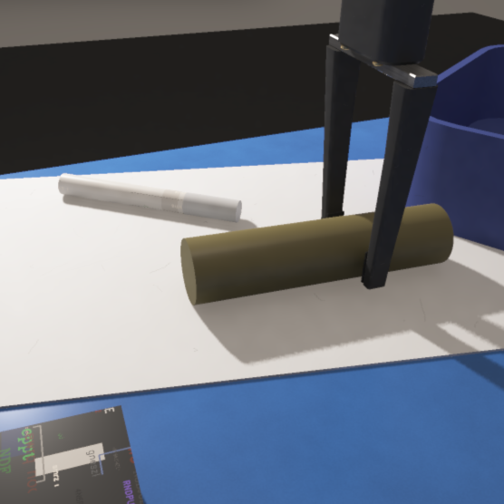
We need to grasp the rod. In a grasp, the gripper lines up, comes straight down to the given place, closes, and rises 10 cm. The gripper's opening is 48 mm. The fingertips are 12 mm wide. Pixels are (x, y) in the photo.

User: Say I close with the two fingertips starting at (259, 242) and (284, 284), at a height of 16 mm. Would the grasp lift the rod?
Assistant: Yes.
